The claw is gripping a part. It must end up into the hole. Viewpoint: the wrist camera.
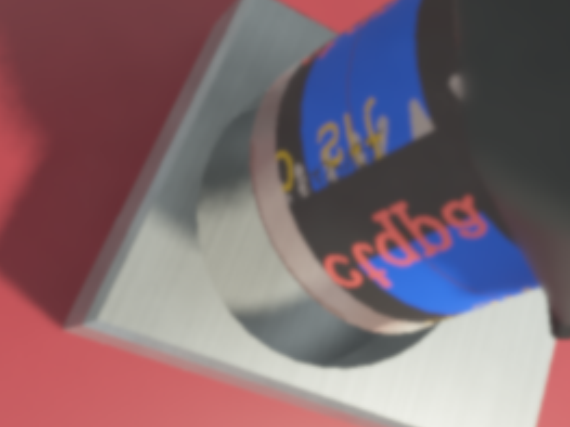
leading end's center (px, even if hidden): (368, 190)
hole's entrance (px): (350, 214)
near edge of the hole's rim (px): (205, 266)
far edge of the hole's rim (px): (466, 171)
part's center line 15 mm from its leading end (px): (430, 160)
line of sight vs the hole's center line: 25°
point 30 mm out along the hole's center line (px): (425, 188)
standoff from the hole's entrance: 20 mm
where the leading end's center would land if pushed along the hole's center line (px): (323, 207)
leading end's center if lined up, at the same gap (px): (397, 197)
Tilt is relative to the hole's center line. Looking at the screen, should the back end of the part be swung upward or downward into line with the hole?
downward
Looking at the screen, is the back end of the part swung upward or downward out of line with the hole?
upward
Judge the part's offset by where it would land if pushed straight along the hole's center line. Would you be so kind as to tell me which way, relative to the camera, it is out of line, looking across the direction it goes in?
Toward the camera
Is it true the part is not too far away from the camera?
Yes
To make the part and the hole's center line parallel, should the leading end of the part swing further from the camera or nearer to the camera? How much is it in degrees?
19° further
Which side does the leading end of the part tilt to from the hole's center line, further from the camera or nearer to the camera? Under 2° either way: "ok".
nearer
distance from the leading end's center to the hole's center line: 6 mm
